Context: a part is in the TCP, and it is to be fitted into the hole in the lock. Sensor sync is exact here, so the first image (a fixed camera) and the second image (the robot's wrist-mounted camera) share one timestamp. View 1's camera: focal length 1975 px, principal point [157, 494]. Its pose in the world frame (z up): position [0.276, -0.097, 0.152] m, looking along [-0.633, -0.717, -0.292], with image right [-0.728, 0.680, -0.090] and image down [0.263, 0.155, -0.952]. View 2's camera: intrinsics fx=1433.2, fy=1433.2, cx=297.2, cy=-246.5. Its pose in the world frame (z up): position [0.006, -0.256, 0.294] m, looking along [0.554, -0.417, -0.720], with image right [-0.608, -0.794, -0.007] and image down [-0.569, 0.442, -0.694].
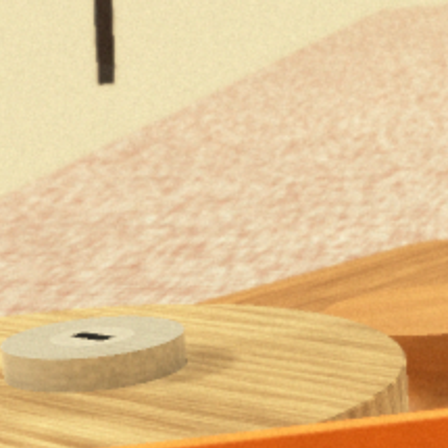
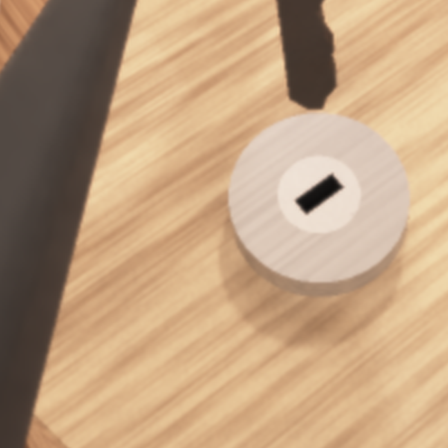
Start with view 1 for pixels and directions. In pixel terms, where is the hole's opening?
[92, 336]
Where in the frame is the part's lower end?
[106, 83]
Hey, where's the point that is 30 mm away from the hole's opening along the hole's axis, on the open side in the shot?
[71, 136]
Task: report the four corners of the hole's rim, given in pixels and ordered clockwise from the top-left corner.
[68, 336], [83, 332], [116, 337], [100, 341]
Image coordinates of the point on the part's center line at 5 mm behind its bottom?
[104, 48]
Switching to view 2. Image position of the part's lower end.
[315, 101]
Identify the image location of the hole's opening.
[319, 194]
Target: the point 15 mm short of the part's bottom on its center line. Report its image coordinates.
[310, 44]
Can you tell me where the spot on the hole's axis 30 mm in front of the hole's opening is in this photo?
[319, 91]
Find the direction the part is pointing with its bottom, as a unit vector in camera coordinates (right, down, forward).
[0.06, 0.65, 0.76]
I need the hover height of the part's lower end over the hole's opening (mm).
37.2
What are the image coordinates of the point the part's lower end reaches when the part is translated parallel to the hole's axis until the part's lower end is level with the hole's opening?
[315, 229]
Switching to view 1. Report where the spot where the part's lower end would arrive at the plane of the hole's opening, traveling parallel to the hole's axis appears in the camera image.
[130, 333]
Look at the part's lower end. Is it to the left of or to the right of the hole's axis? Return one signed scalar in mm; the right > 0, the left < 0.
5.7
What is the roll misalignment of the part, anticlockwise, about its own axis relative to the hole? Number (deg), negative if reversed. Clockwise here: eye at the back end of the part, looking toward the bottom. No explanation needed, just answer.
-37
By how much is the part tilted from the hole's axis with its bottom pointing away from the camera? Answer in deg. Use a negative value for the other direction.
3
